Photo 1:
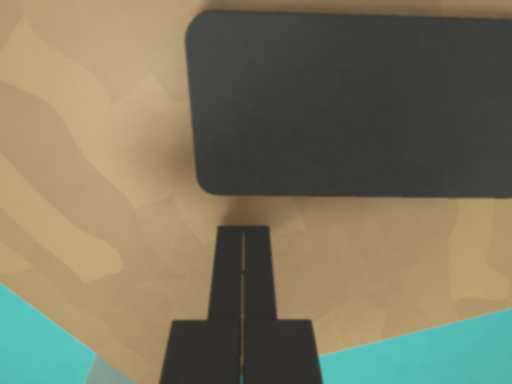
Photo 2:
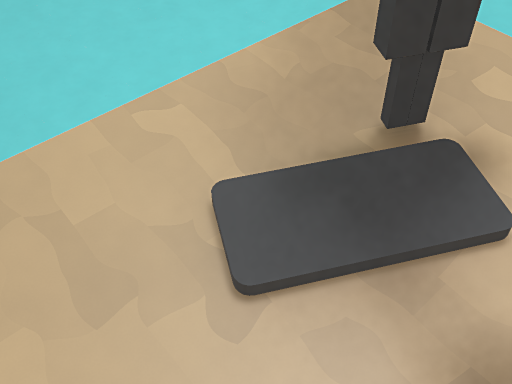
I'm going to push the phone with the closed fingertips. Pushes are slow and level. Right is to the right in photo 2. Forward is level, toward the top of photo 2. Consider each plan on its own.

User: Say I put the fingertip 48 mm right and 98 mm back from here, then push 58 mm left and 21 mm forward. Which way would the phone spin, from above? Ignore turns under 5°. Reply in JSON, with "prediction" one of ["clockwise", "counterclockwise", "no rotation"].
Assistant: {"prediction": "counterclockwise"}

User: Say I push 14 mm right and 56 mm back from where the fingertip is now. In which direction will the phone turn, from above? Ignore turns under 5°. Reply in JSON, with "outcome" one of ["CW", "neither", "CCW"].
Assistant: {"outcome": "CW"}

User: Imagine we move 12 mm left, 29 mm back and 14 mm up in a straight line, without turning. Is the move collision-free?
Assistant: Yes.

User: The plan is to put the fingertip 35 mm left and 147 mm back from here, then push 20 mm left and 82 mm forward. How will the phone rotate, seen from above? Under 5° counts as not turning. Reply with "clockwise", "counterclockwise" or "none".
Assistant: clockwise

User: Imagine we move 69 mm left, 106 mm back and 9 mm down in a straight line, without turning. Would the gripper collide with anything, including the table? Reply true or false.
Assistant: true

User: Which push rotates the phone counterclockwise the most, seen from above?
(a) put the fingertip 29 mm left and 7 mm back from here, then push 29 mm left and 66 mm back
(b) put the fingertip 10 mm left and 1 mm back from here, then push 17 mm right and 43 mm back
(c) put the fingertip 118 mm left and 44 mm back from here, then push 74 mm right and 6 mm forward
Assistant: (a)

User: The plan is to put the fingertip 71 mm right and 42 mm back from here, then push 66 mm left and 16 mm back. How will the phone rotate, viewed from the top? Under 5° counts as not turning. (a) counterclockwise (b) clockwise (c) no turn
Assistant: c

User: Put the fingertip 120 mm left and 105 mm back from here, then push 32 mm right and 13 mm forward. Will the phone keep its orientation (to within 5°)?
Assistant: Yes.

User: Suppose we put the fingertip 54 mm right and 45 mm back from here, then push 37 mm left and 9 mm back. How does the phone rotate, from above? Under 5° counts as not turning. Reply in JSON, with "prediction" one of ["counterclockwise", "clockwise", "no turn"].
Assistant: {"prediction": "no turn"}

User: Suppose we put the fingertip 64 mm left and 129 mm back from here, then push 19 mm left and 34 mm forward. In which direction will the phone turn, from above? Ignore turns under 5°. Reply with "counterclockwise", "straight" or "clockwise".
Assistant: clockwise
